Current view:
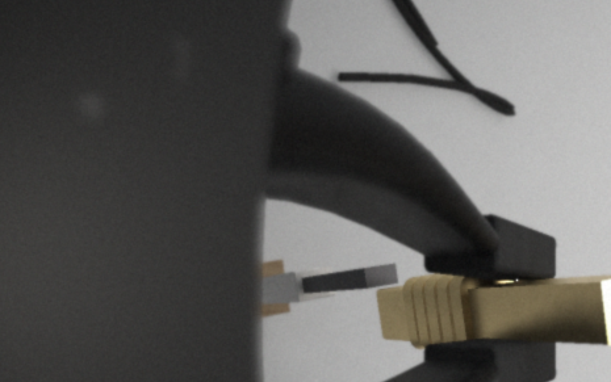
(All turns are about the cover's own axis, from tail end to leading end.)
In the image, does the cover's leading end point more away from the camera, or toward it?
Away
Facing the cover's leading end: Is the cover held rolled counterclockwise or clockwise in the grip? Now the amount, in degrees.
9.3° clockwise
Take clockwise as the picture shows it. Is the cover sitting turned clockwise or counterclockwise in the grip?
Counterclockwise
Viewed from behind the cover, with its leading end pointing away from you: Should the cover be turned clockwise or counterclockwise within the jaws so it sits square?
Clockwise
